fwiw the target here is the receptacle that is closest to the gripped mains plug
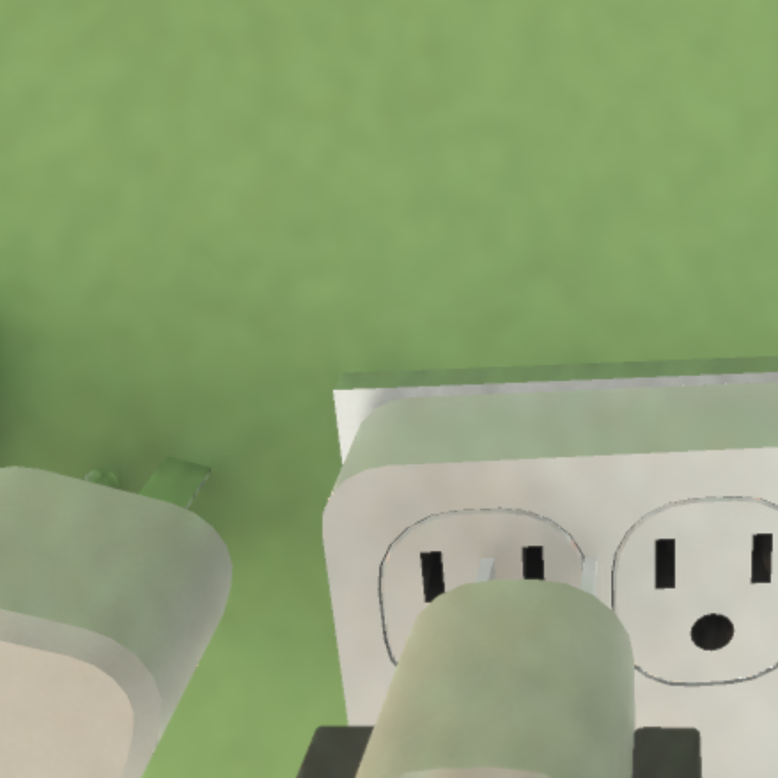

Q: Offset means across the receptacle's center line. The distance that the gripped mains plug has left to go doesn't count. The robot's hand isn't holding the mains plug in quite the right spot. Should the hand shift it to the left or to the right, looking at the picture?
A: It should shift it to the left.
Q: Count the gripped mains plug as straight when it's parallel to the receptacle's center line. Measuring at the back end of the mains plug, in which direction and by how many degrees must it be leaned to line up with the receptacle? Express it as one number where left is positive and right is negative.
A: -5°
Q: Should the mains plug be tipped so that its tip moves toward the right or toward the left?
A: Its tip should move toward the left.
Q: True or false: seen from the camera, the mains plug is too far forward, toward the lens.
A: True
